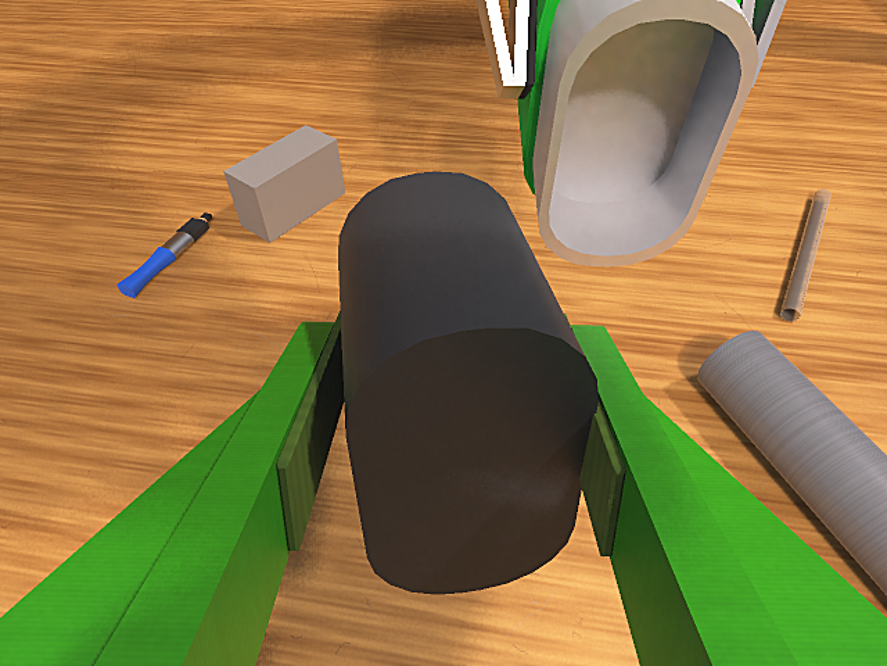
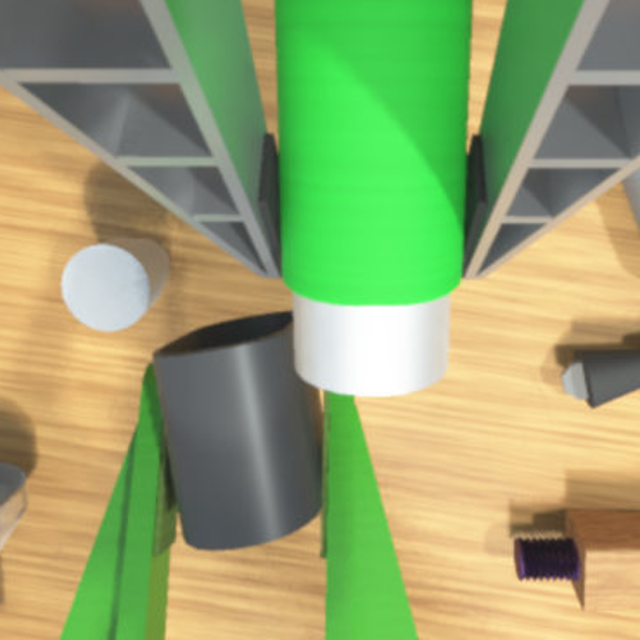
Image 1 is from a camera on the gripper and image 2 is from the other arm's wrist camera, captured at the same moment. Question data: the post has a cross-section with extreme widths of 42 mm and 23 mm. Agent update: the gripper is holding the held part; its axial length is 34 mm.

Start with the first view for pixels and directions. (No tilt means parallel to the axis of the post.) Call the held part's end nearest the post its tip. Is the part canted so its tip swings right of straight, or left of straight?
Left
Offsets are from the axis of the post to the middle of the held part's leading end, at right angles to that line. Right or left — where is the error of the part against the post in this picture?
Left
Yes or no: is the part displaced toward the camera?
No
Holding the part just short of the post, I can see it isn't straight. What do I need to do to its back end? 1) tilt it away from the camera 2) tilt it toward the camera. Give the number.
1
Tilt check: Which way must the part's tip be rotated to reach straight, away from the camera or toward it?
The tip must be rotated 12.5° toward the camera.
